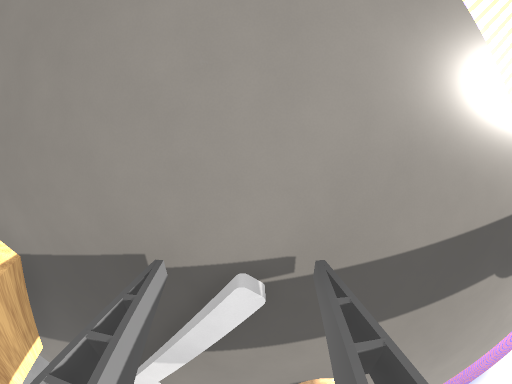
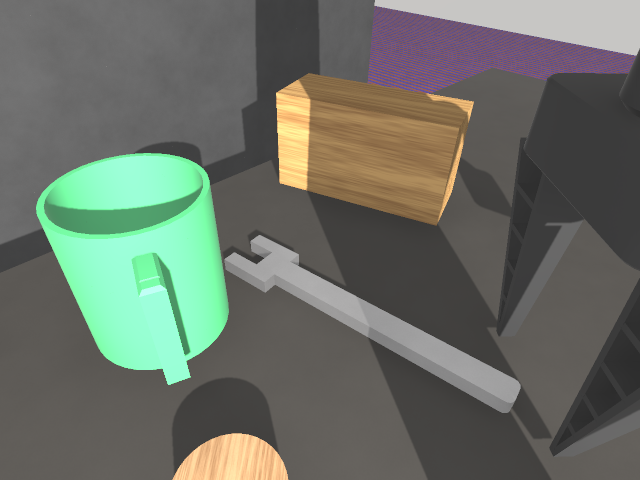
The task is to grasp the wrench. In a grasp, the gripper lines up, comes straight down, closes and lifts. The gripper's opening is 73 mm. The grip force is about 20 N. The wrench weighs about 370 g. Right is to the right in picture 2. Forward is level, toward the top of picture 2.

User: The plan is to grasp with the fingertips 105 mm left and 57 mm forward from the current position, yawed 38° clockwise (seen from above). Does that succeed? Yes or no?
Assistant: Yes
